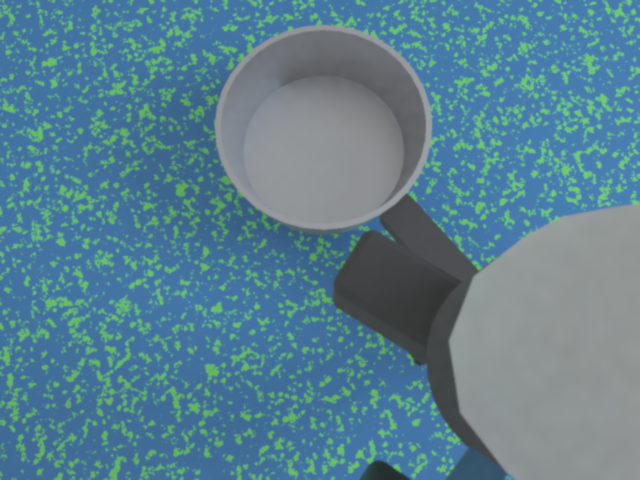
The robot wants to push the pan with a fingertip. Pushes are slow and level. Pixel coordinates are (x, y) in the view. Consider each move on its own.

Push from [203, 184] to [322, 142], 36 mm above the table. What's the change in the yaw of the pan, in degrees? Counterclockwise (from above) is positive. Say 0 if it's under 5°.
0

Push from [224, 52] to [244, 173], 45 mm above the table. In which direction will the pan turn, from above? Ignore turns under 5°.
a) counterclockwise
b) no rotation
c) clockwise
a

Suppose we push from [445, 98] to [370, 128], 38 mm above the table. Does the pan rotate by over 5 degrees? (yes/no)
no

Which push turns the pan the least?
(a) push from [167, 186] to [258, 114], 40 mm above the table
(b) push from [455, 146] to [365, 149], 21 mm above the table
(b)

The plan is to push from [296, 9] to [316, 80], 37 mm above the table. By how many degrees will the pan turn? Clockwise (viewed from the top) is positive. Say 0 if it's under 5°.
0

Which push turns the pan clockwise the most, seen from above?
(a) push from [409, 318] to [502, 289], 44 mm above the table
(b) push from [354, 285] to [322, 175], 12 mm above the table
(b)
